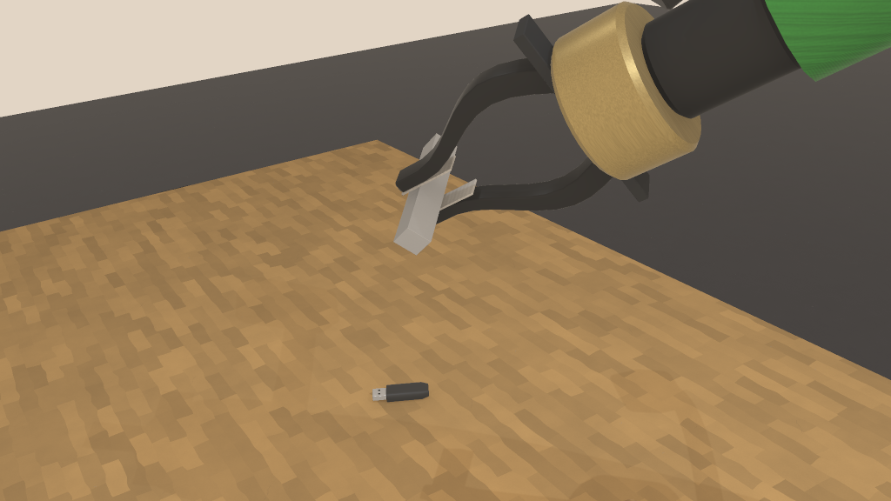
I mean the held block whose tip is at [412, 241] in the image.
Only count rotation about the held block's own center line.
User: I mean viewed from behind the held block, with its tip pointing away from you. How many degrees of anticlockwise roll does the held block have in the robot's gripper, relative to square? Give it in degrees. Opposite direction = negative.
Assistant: -16.4
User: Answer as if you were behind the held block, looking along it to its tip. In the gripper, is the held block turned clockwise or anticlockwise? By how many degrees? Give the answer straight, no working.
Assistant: 16.4 degrees clockwise
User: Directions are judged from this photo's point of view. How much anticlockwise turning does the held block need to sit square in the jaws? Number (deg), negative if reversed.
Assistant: -16.4
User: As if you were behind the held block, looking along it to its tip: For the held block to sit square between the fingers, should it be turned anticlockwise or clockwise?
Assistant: anticlockwise
